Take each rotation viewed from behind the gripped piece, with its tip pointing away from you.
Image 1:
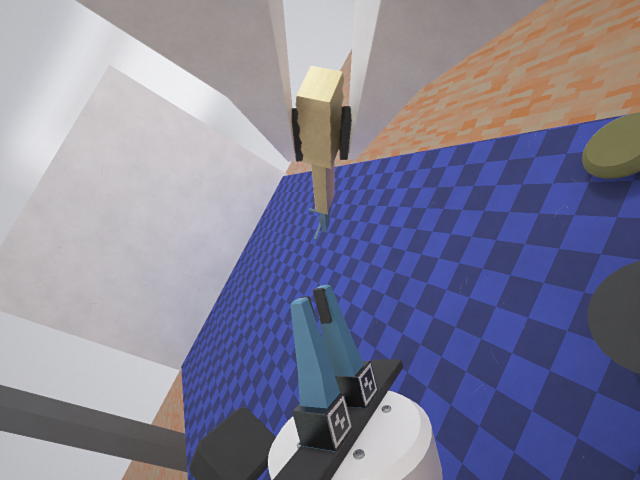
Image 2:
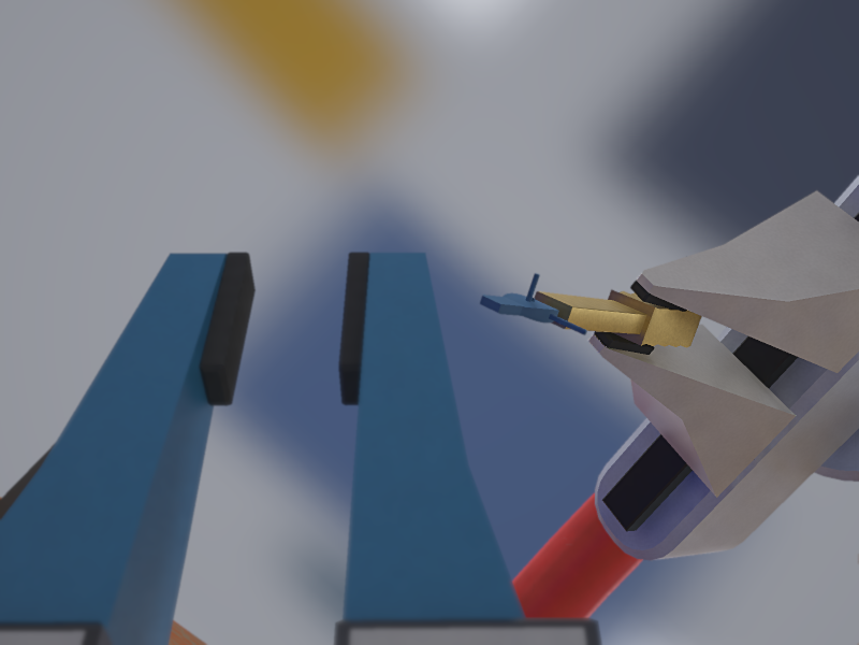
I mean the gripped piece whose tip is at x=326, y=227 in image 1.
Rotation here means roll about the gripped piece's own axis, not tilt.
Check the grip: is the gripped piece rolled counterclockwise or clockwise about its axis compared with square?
Clockwise
